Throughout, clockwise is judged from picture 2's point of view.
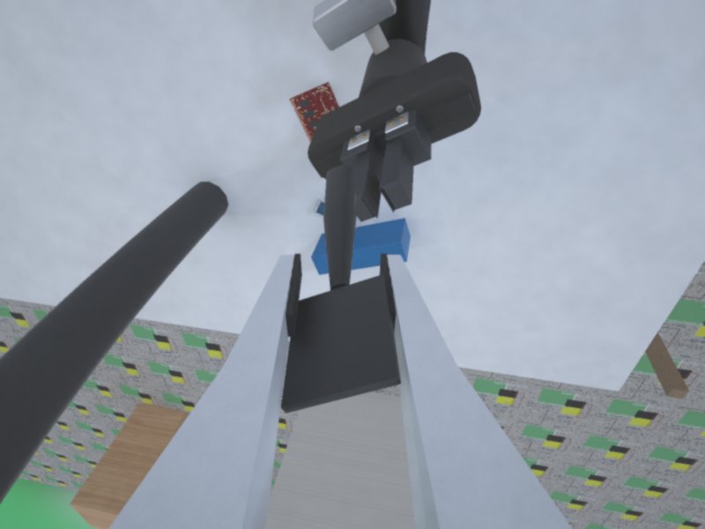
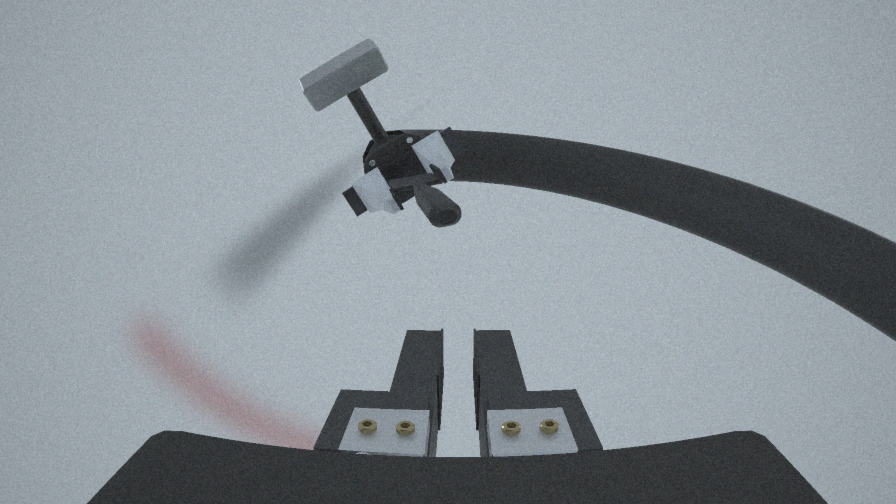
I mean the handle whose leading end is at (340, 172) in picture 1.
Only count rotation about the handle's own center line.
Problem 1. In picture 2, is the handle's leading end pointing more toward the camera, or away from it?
toward
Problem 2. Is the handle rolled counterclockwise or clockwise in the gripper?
clockwise
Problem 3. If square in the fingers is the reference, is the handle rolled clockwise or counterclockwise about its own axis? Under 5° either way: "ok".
clockwise
